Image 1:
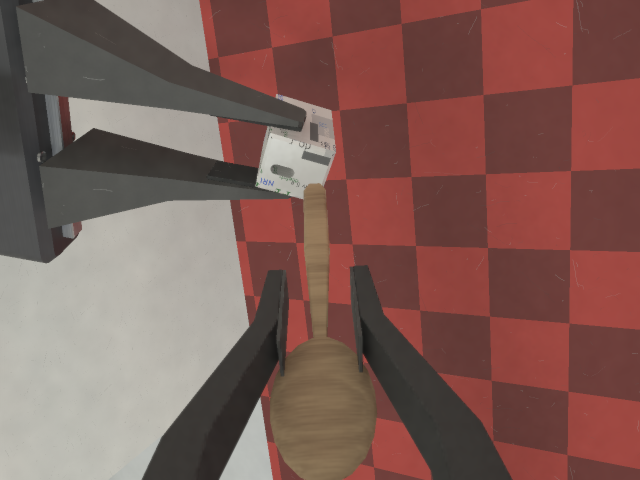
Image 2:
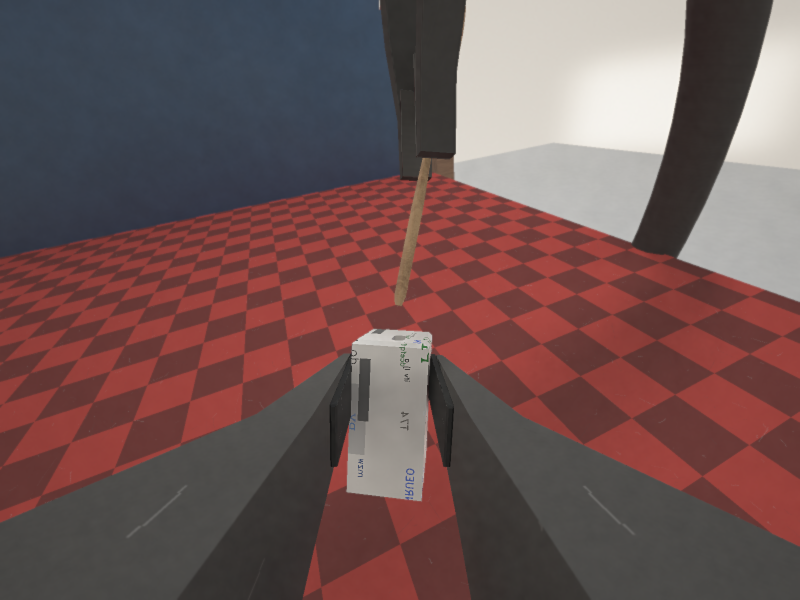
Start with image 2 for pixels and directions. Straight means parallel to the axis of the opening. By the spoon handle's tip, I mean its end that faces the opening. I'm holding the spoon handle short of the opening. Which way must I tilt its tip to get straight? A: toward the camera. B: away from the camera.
B
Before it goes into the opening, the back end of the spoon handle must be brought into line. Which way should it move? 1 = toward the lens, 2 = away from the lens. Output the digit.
1
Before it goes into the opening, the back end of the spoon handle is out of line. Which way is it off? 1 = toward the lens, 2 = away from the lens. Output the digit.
2
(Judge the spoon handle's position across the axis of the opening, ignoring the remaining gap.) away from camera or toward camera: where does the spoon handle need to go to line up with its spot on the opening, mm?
toward camera, 13 mm
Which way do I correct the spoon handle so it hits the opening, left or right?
right
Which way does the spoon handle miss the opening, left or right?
left
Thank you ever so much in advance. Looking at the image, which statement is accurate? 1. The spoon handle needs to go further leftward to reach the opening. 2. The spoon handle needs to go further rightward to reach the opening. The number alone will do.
2
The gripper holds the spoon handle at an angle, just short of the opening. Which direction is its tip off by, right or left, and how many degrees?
Left, 9 degrees
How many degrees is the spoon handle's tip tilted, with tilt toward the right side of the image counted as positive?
-9°
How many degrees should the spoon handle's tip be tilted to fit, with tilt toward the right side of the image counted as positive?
9°
